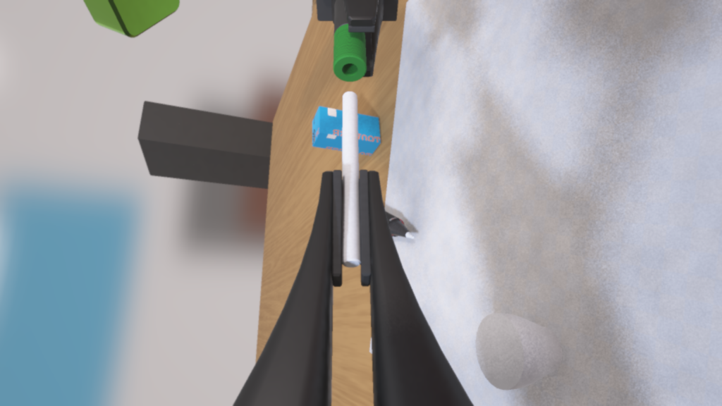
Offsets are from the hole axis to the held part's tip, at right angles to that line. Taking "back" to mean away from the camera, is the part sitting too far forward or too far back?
too far back
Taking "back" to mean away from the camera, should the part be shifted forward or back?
forward
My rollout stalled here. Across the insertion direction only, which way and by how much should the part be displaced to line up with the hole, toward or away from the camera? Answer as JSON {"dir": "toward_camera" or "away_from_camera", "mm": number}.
{"dir": "toward_camera", "mm": 1.5}
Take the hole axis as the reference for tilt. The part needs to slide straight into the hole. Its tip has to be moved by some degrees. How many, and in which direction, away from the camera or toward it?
2 degrees, toward the camera.
